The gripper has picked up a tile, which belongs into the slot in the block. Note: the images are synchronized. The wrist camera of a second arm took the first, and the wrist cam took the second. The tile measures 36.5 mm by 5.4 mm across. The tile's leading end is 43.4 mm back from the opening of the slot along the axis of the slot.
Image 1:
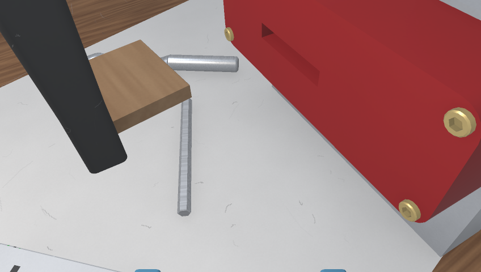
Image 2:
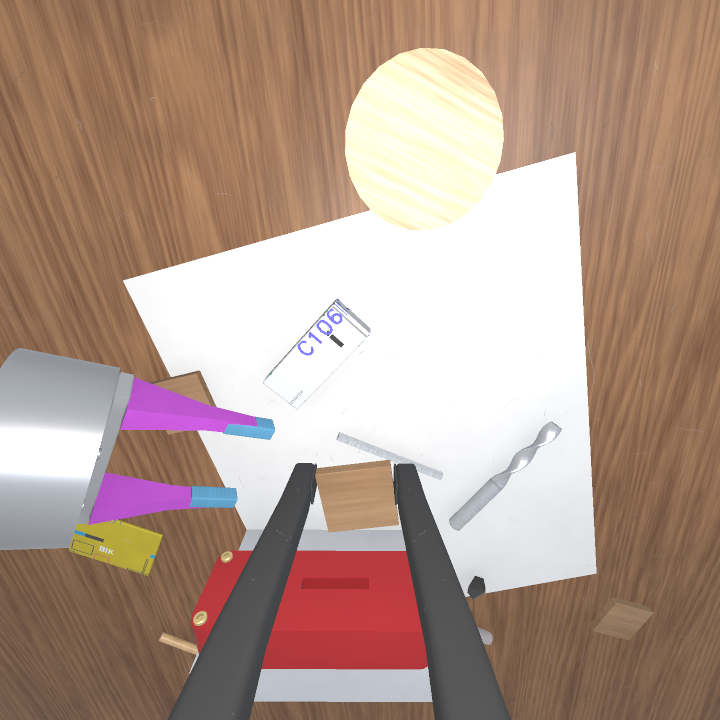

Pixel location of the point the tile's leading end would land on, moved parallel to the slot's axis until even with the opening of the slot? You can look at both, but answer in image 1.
(265, 31)
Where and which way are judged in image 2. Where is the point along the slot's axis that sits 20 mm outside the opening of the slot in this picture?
(334, 557)
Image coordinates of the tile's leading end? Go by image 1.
(164, 66)
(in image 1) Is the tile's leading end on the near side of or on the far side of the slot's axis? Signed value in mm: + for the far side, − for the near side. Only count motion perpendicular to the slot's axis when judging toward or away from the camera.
12.2
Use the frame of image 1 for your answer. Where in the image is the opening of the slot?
(287, 52)
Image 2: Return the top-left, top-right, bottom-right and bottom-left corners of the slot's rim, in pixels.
(302, 577), (369, 578), (369, 589), (300, 588)
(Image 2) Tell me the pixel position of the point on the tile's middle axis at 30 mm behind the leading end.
(354, 478)
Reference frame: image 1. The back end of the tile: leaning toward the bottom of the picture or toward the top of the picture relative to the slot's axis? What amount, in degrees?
down, 4.6°
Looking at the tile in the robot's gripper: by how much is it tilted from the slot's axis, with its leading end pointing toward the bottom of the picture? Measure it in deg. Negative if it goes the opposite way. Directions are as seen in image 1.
-4.6
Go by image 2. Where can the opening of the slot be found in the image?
(335, 583)
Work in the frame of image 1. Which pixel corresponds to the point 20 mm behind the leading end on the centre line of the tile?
(114, 88)
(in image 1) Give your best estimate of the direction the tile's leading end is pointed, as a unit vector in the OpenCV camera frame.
[0.80, -0.46, 0.39]
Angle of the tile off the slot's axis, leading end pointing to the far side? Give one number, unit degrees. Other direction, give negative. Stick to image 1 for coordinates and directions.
6.8
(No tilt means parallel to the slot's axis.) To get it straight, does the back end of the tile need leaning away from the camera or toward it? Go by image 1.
Away from the camera
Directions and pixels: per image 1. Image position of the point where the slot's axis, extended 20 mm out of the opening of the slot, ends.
(241, 69)
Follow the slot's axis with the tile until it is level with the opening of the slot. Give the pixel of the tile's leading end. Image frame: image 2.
(363, 584)
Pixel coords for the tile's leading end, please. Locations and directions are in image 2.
(363, 525)
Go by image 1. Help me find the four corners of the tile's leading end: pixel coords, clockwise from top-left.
(140, 39), (189, 84), (192, 97), (143, 51)
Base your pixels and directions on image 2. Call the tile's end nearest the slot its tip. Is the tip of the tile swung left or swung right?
It's swung right.
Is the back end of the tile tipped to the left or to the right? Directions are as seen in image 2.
left
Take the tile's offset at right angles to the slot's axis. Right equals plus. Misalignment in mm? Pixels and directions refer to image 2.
16.0 mm
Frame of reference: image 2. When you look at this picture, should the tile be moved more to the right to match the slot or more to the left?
left
